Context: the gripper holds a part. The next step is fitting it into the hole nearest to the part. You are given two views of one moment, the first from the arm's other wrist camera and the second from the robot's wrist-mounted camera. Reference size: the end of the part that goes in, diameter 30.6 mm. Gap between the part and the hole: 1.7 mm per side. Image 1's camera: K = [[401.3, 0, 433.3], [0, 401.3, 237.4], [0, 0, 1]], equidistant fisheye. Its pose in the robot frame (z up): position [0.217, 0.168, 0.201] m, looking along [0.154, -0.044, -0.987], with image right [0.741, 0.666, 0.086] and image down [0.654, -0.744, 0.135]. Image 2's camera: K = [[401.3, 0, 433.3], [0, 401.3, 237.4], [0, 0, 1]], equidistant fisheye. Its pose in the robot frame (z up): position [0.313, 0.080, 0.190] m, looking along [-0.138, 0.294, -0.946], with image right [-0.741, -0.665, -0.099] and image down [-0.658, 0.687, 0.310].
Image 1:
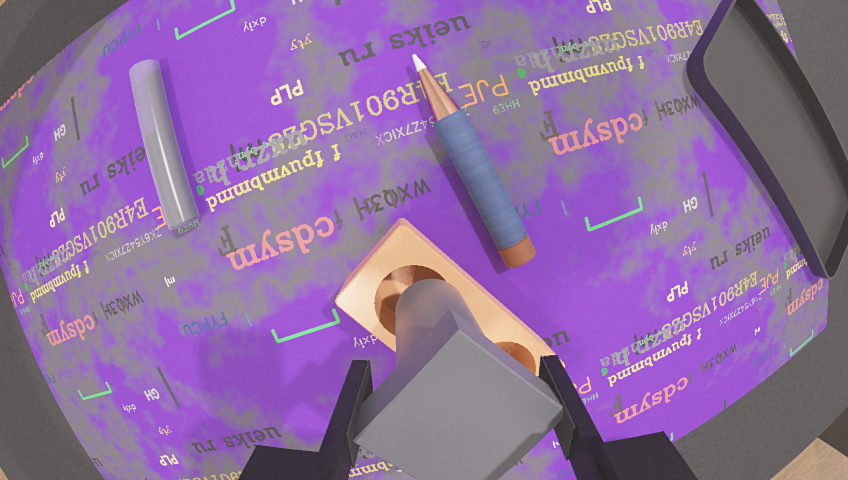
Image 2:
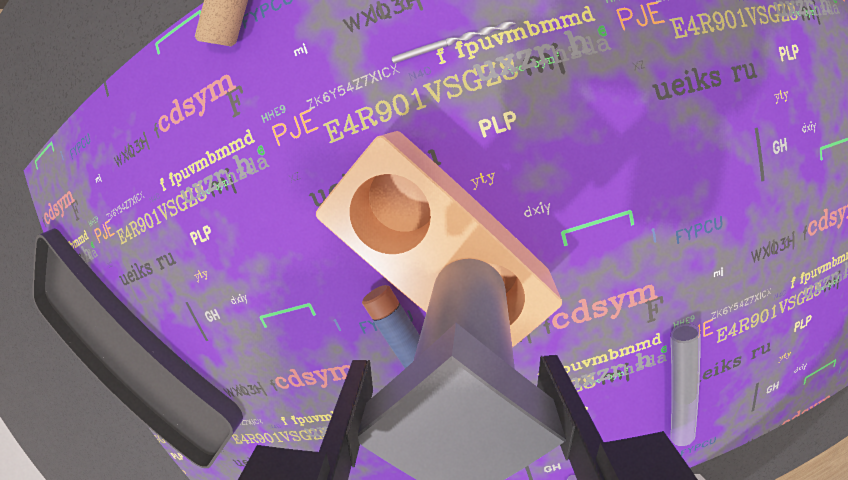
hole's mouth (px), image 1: [413, 303]
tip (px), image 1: [430, 313]
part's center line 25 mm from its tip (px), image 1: [436, 334]
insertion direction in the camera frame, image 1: [-0.09, -0.14, 0.99]
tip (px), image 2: [469, 292]
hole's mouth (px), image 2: [485, 300]
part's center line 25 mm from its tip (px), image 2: [467, 321]
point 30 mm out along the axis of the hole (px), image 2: [487, 337]
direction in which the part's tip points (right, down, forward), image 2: [0.11, -0.30, 0.95]
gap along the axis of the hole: 1.3 mm
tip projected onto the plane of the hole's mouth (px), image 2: [469, 291]
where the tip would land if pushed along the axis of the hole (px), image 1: [430, 312]
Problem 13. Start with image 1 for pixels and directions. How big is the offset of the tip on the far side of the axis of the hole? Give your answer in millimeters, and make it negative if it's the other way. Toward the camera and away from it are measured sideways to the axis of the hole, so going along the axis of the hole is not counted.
5.2
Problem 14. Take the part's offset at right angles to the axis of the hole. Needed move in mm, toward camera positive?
5.2 mm
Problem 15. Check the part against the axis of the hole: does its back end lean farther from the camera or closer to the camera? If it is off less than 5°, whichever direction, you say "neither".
neither
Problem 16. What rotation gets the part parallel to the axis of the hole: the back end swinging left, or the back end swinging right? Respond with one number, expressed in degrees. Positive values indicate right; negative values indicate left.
-0.5
